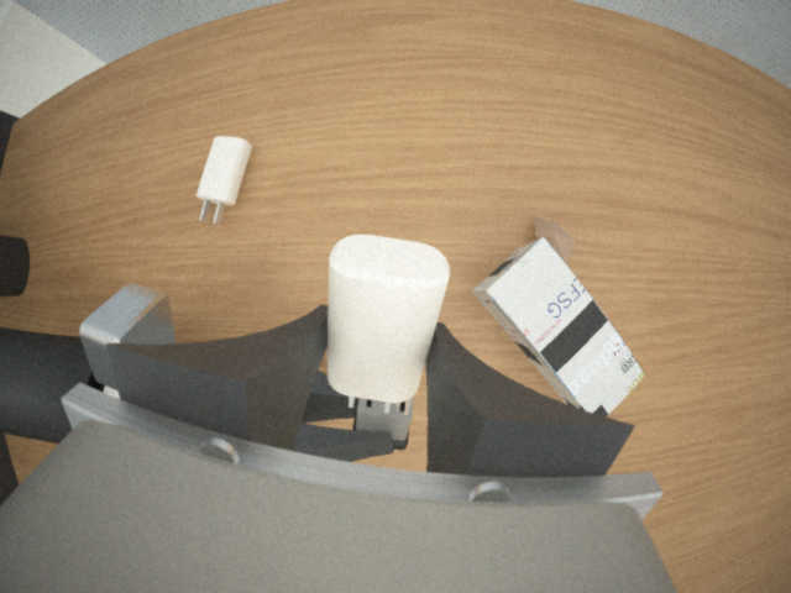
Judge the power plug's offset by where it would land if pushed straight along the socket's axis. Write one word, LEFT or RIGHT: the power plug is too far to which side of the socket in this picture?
LEFT

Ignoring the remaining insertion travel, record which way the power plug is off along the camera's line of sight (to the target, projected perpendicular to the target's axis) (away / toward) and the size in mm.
Toward, 5.3 mm
